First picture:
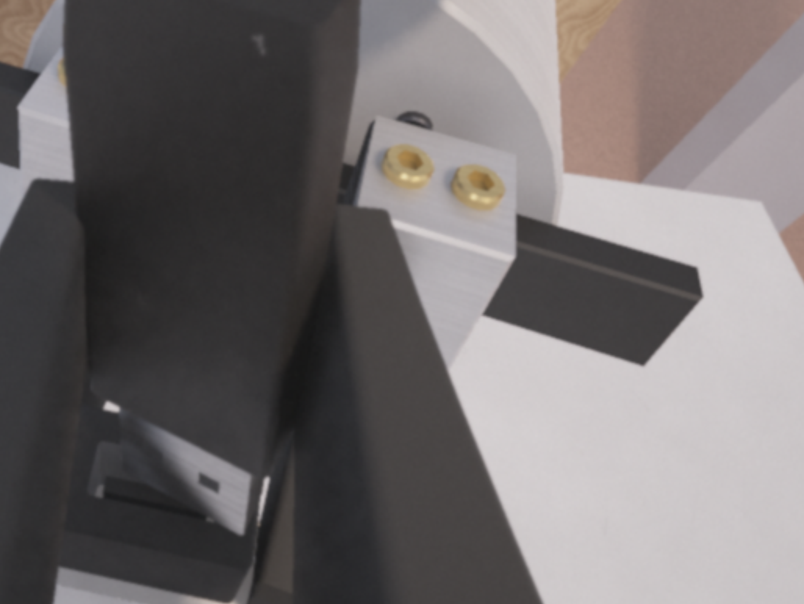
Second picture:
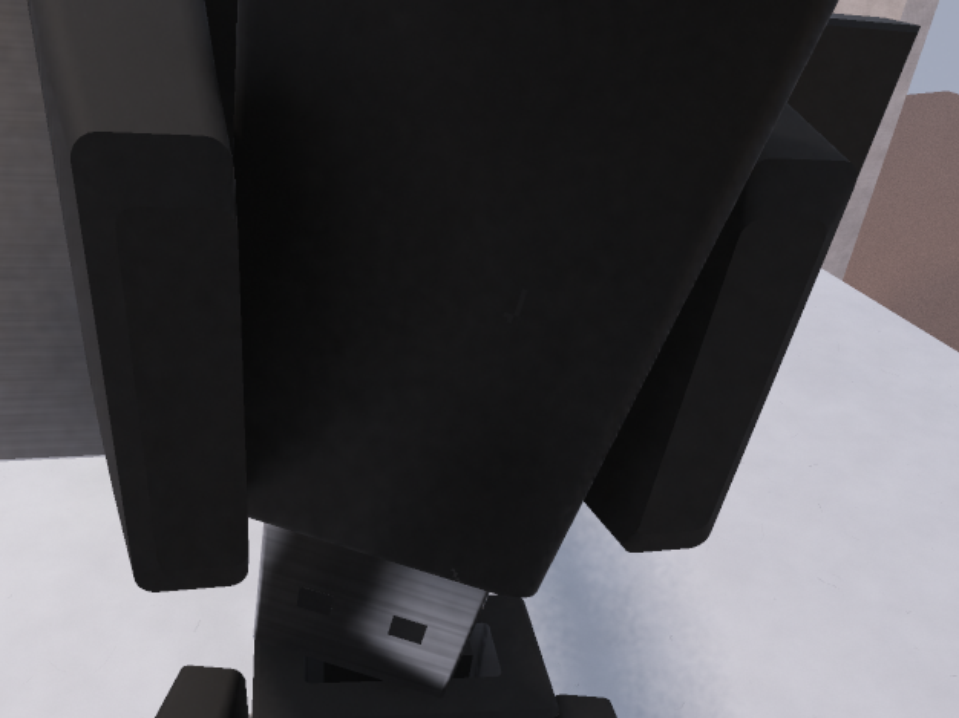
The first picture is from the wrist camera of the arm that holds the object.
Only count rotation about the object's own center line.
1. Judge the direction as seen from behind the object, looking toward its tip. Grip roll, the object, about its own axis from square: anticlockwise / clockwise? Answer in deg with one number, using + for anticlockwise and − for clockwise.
-25

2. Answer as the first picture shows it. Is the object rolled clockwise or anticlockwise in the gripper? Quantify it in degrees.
25° clockwise

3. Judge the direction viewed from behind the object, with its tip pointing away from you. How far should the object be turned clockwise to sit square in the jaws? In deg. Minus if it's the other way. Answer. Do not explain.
-25
